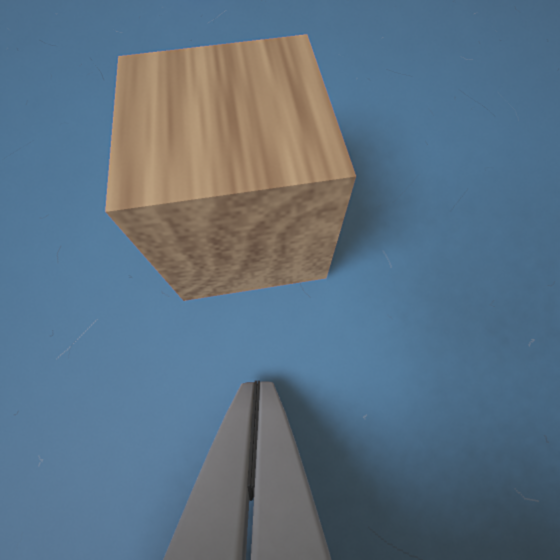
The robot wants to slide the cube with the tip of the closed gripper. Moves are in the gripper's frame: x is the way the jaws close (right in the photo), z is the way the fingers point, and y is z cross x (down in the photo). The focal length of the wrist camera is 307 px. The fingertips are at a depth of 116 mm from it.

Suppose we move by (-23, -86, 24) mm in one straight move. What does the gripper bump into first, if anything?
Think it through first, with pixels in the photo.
Path of the gripper's tip: (258, 387) to (169, 134)
Height above the table: 5 mm to 60 mm
After 50 mm, a finger hits the cube at (210, 251).
Answer: The cube
